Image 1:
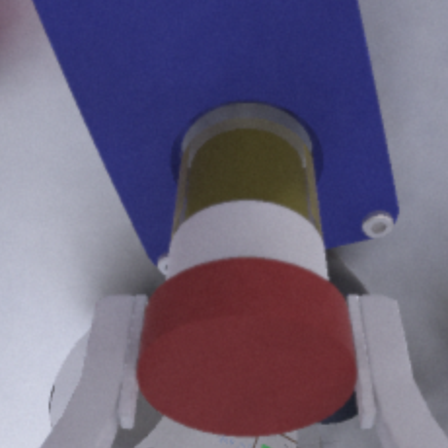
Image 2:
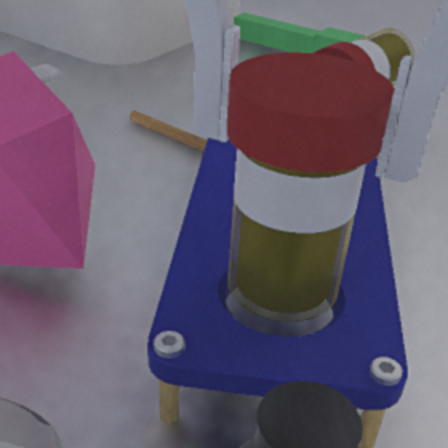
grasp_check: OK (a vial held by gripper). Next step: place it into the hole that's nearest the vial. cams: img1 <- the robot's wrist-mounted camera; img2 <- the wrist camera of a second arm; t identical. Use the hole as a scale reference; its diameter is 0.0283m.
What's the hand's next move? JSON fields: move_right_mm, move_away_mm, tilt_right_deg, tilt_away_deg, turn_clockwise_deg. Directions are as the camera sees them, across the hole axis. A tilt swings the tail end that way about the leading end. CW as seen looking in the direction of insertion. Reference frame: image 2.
{"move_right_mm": 0.0, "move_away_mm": 0.0, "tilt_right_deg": 0, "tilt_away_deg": 0, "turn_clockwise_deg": 0}
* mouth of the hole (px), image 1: (246, 164)
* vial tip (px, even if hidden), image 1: (246, 169)
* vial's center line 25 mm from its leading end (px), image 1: (246, 253)
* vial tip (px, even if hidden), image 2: (282, 287)
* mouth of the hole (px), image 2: (281, 292)
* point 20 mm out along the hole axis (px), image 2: (290, 227)
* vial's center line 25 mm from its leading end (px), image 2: (294, 202)
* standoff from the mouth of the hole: 2 mm
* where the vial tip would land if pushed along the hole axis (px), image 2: (281, 292)
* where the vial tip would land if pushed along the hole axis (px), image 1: (246, 164)
